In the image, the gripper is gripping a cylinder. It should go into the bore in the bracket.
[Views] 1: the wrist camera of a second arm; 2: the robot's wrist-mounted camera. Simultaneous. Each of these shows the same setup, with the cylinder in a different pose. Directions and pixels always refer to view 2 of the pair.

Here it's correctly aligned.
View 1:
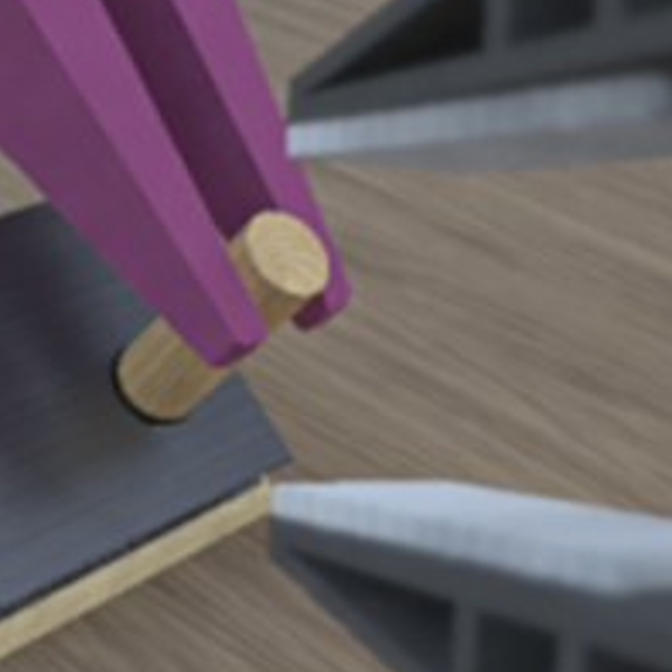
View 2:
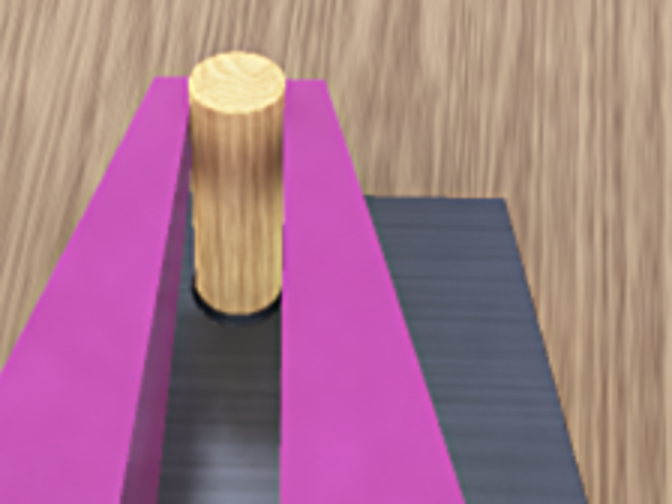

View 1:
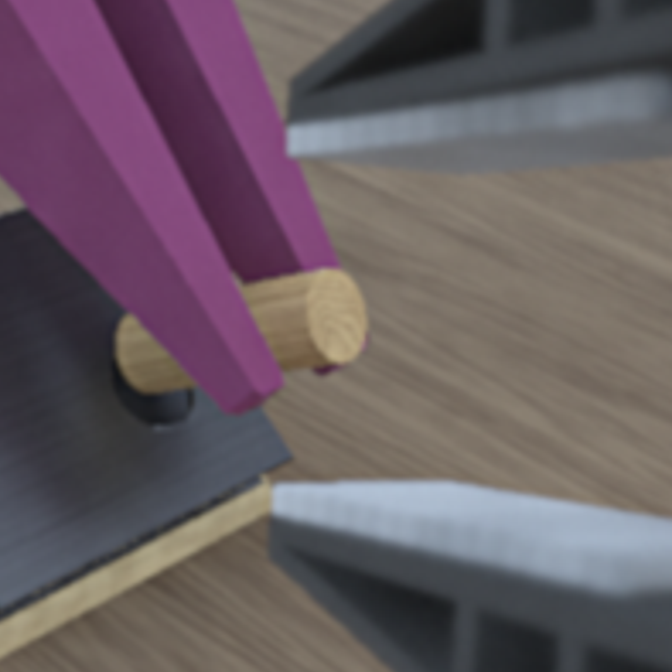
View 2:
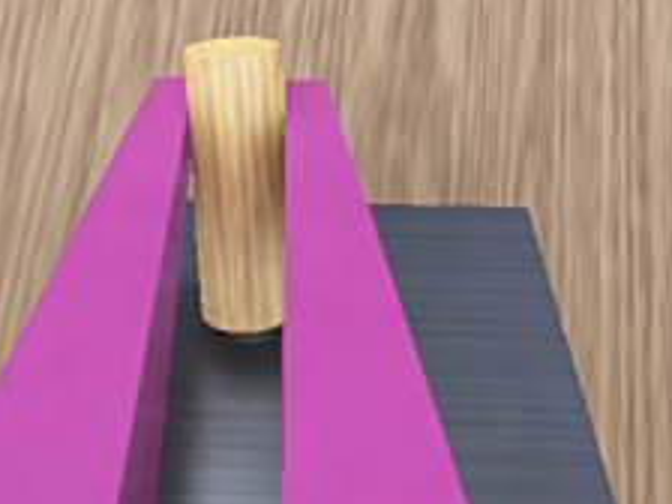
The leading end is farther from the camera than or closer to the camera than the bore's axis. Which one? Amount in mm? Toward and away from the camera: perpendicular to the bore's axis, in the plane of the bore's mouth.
Closer, 5.1 mm
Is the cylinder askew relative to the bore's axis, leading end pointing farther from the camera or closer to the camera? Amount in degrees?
Closer, 24°
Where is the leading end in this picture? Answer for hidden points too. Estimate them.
[249, 309]

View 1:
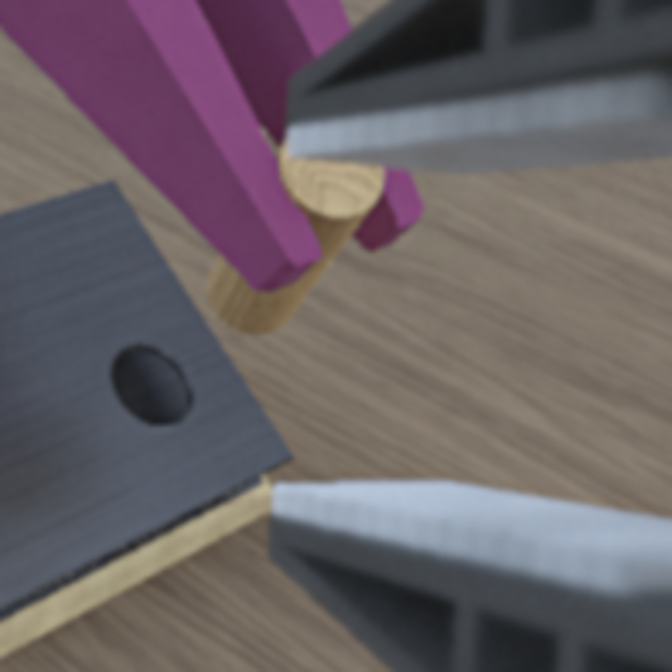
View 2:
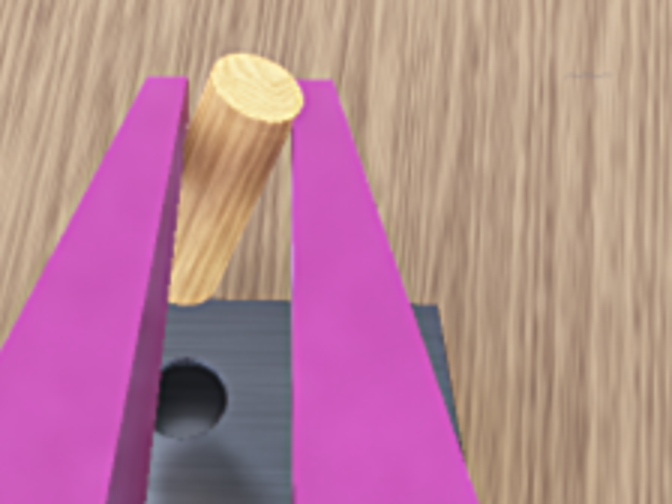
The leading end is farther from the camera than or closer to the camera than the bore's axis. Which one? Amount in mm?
Farther, 0.4 mm
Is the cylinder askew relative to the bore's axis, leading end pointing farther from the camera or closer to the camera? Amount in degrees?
Farther, 4°
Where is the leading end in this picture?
[178, 267]

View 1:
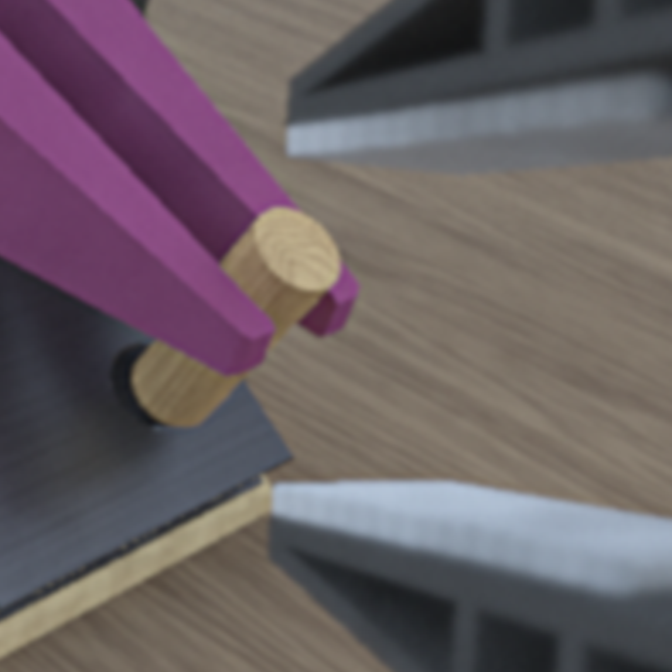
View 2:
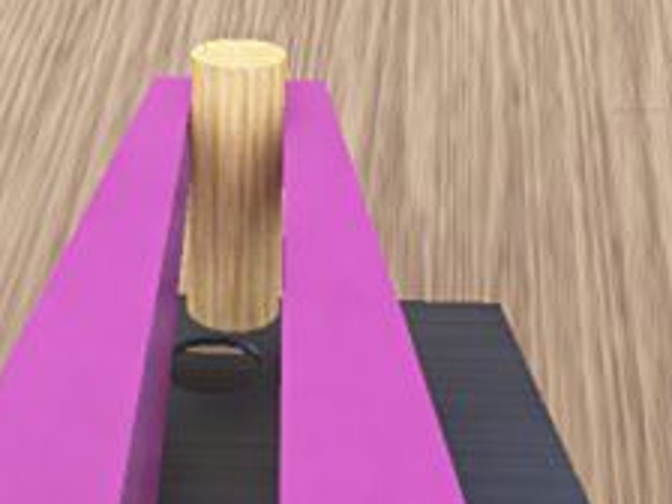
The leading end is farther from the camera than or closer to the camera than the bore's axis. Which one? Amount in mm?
Farther, 3.6 mm
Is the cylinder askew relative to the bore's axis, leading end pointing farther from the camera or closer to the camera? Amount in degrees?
Farther, 3°
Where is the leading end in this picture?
[233, 305]
